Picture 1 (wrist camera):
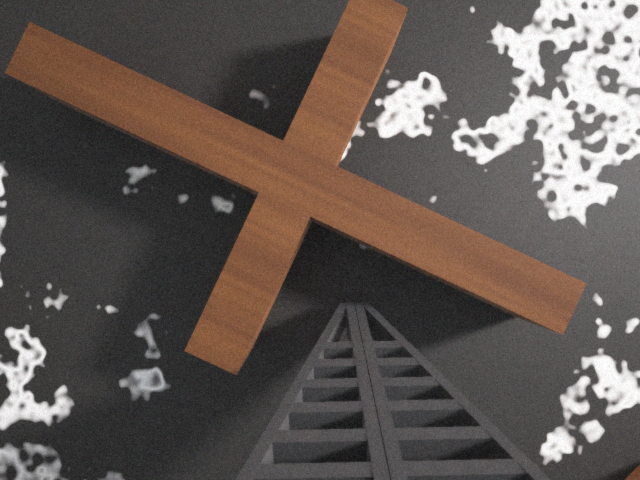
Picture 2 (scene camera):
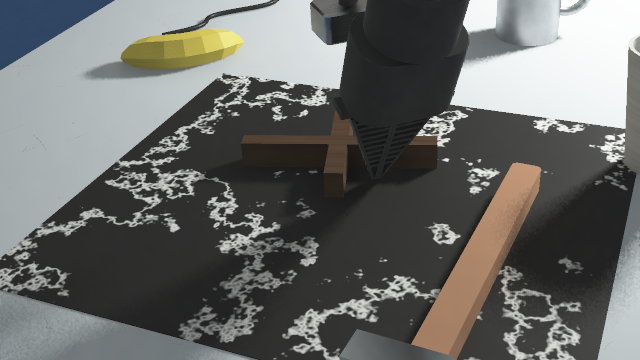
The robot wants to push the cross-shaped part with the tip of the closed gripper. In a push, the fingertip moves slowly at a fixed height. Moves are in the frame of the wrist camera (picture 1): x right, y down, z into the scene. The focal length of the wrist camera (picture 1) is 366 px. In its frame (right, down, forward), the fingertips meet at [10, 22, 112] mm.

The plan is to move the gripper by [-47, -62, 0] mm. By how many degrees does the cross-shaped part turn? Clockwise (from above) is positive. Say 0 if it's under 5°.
38
